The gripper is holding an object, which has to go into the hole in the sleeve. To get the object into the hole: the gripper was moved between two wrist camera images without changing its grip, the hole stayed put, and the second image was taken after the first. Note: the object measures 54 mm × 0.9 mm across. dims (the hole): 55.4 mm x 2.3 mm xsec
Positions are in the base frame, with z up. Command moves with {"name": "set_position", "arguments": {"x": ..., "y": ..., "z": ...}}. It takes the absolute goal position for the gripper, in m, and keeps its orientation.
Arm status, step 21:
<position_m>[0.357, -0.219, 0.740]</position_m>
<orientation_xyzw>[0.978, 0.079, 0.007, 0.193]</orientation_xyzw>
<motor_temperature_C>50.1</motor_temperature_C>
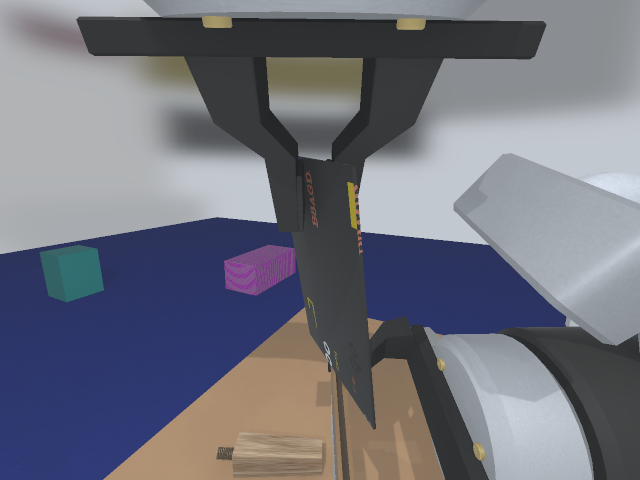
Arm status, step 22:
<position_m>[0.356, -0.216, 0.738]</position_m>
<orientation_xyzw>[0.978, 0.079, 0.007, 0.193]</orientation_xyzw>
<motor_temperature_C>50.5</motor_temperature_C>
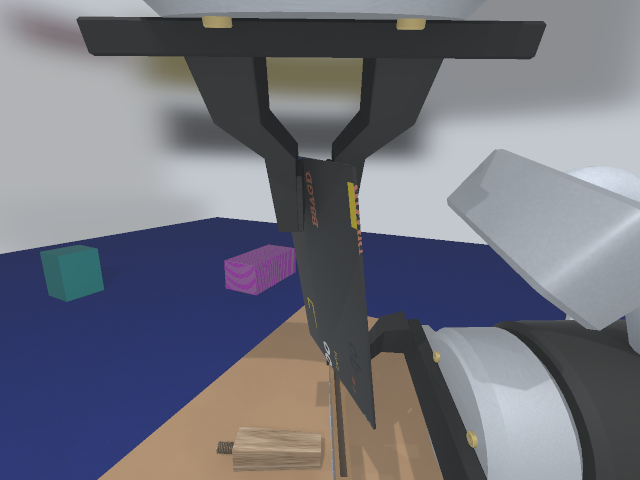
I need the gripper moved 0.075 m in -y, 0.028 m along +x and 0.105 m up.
{"name": "set_position", "arguments": {"x": 0.384, "y": -0.291, "z": 0.843}}

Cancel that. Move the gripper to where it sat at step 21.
{"name": "set_position", "arguments": {"x": 0.357, "y": -0.219, "z": 0.740}}
